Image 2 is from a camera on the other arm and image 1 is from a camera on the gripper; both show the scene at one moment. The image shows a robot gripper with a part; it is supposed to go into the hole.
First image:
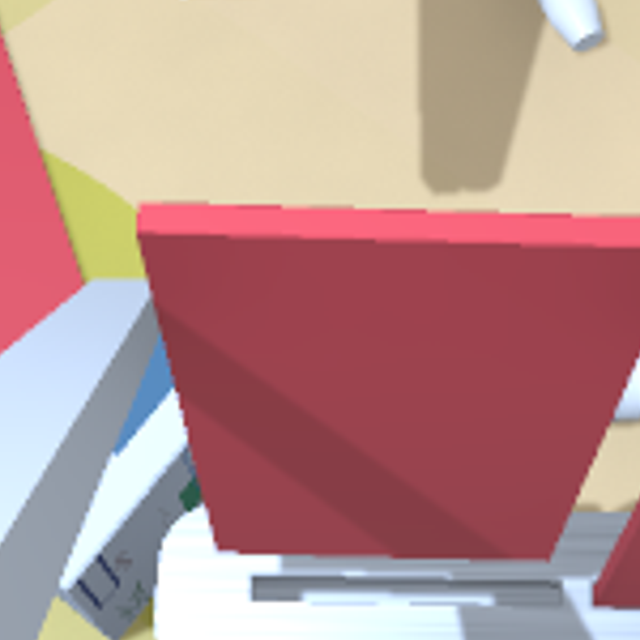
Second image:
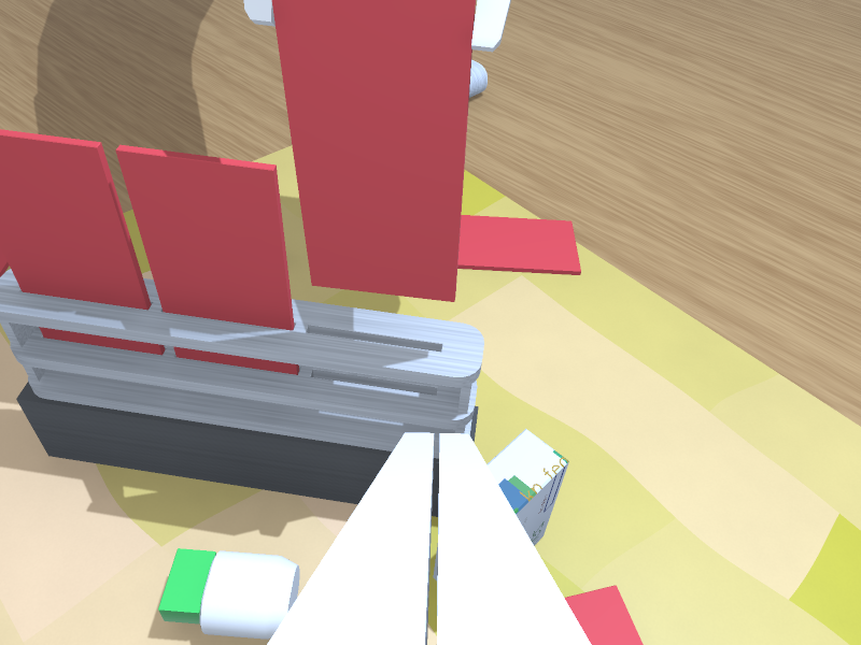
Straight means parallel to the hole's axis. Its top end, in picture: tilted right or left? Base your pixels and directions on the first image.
right
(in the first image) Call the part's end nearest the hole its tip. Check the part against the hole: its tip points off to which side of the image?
Left
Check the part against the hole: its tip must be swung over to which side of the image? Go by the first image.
Right
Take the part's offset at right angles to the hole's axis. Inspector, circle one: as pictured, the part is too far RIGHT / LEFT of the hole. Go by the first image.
Left
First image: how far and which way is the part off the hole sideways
2.8 mm left
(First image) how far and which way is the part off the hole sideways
2.8 mm left
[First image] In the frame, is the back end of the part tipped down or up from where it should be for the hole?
up
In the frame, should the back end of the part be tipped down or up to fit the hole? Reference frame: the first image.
down
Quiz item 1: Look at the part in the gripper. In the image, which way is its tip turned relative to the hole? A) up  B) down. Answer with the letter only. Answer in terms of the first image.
B
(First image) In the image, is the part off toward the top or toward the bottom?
Top
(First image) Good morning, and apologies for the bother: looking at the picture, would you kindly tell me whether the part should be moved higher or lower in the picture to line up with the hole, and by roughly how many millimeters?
Lower, by 1.1 mm
